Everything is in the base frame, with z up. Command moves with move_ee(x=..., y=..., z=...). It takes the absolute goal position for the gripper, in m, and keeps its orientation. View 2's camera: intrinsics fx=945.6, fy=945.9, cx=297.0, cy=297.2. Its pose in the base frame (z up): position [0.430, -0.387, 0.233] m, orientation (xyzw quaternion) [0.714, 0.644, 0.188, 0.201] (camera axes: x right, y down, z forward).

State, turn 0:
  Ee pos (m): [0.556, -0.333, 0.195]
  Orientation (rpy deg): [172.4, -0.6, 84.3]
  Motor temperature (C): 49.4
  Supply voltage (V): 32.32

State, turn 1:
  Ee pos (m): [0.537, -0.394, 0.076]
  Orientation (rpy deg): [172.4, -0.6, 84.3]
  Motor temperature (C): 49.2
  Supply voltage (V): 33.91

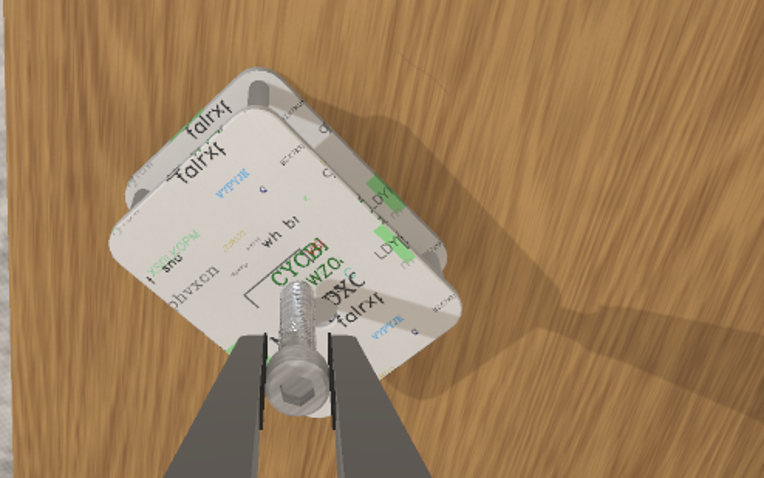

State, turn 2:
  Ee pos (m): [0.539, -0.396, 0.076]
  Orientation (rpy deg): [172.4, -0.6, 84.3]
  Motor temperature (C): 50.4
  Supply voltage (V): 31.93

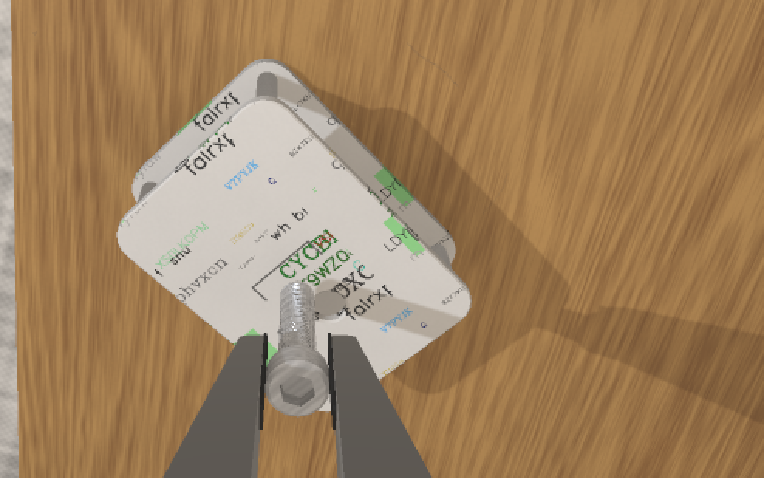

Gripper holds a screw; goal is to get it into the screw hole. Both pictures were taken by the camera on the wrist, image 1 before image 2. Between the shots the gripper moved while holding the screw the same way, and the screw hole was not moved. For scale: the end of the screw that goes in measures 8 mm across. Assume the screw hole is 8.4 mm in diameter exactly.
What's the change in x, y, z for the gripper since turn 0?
[-0.017, -0.063, -0.119]
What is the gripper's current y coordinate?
-0.396 m
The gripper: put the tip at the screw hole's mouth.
move_ee(x=0.547, y=-0.389, z=0.069)
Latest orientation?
[172.4, -0.6, 84.3]
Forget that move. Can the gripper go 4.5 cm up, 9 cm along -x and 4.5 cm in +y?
move_ee(x=0.449, y=-0.351, z=0.121)
